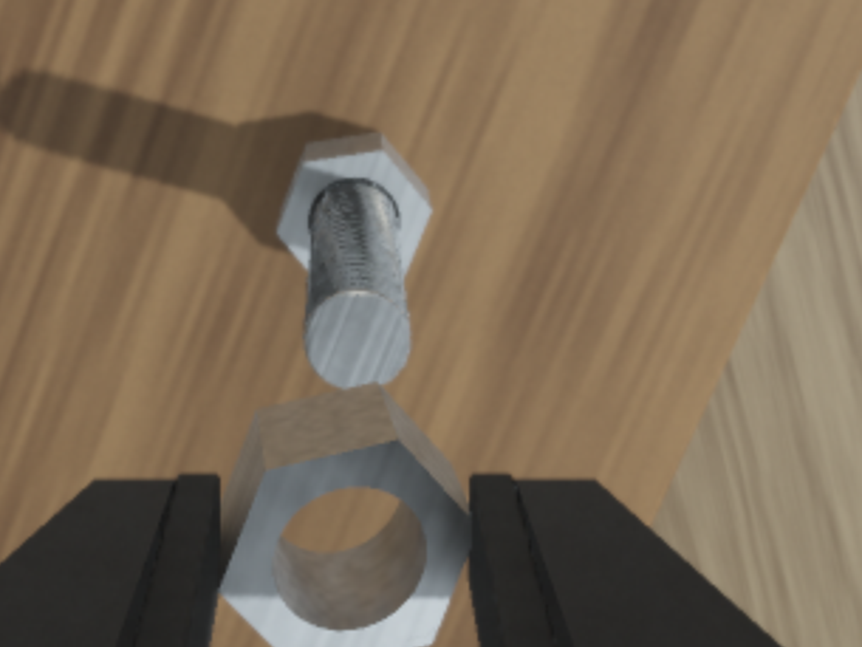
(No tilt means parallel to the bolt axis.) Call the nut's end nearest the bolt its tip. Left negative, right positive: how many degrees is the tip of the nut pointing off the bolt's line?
-8.7°
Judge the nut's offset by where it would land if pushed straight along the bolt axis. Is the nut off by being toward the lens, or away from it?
Away from the lens, 3.8 mm.
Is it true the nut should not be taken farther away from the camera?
Yes
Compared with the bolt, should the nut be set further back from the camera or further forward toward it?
Further forward
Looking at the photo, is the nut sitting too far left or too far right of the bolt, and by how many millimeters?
Too far left, 1.6 mm
